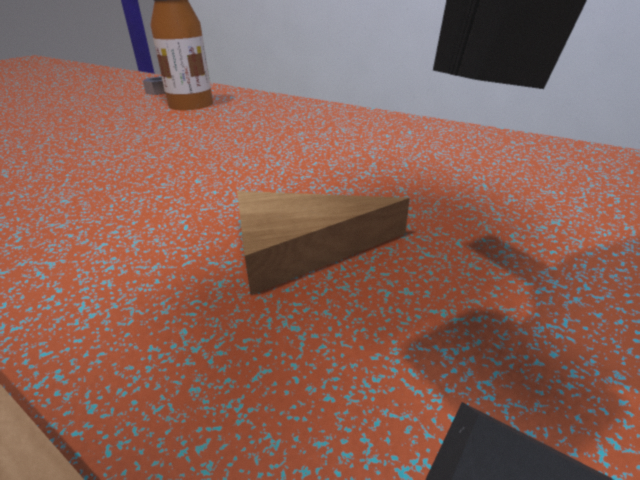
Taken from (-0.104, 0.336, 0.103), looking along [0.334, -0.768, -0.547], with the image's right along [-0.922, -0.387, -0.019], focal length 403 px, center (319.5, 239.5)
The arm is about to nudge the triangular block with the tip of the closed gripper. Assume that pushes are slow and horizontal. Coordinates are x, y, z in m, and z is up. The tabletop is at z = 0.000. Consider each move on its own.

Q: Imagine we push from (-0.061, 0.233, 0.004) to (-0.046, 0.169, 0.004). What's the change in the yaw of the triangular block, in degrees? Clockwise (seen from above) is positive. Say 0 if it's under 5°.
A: -37

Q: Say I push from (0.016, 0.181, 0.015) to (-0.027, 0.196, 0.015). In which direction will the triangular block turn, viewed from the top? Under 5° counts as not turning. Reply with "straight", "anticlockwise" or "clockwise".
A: anticlockwise

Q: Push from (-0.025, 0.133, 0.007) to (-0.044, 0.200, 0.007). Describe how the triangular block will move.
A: It slides, and turns clockwise by about 15° (seen from above).

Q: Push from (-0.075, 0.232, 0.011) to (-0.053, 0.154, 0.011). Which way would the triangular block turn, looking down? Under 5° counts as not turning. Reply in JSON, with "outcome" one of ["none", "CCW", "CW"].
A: {"outcome": "CCW"}

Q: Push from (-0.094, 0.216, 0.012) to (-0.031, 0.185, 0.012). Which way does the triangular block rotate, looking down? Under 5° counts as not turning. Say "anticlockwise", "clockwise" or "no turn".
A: anticlockwise

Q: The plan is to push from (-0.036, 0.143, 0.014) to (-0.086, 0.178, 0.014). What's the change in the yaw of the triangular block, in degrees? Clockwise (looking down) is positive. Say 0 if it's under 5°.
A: 20

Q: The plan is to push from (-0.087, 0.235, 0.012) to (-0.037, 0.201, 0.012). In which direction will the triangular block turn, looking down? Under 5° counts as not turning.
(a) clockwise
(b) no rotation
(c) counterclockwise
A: b

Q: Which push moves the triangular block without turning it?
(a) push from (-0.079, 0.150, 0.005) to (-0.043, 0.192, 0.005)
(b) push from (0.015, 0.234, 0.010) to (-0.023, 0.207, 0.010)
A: (b)
